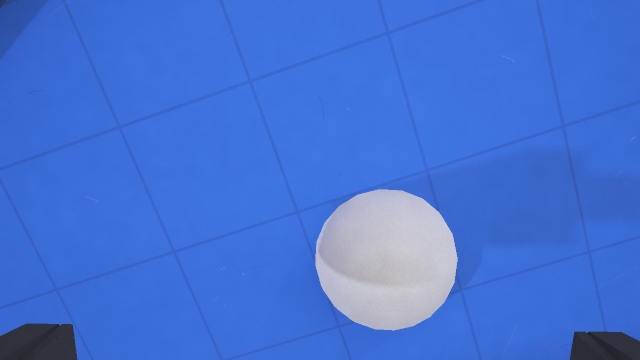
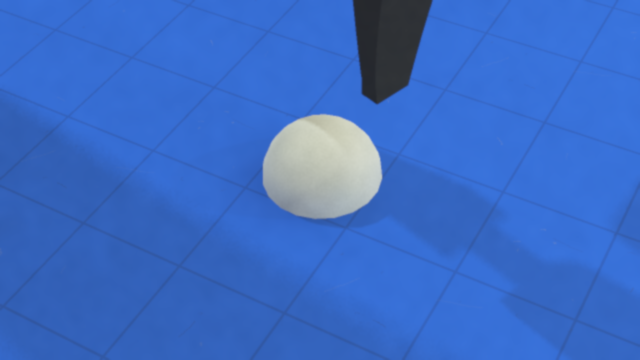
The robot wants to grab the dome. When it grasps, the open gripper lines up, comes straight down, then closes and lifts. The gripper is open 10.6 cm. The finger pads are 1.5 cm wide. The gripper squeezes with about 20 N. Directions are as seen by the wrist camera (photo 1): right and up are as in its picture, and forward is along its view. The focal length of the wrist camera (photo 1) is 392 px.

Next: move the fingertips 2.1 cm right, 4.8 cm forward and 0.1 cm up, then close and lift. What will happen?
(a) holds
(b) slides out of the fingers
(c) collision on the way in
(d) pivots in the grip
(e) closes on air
b
